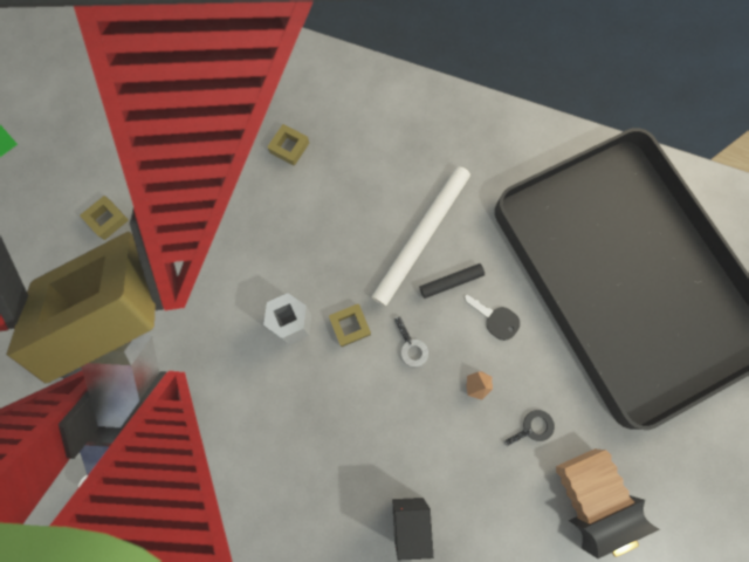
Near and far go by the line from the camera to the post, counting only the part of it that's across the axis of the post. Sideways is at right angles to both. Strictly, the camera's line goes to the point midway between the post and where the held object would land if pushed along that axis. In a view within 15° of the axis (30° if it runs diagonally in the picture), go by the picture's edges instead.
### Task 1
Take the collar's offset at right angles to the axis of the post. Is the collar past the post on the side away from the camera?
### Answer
No
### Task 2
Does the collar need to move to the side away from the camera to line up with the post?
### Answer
Yes
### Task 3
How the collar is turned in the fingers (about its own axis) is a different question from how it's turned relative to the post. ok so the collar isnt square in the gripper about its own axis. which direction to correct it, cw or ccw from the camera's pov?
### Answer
cw
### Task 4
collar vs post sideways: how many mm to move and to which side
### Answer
1 mm, right
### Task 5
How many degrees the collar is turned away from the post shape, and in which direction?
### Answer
18° counterclockwise
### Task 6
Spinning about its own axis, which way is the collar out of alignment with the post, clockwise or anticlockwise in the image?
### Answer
It's out anticlockwise.
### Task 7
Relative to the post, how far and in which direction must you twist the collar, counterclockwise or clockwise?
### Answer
Twist it 18° clockwise.
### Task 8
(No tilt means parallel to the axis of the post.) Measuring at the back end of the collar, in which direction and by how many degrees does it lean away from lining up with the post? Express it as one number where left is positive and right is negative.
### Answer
+27°
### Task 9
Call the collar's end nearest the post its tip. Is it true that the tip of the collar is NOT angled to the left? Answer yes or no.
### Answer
yes
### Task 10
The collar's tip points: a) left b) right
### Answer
b
